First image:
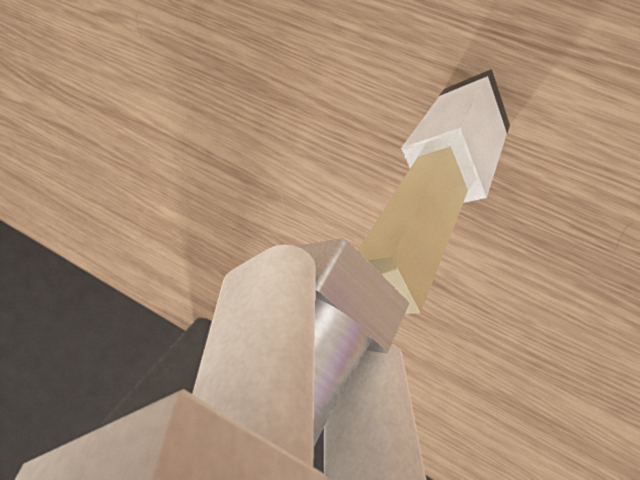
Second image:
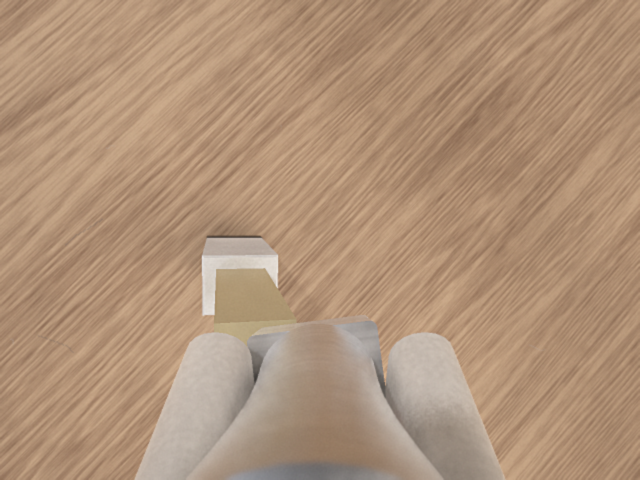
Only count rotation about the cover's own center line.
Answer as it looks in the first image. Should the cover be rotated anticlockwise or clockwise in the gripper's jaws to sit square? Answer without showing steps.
clockwise
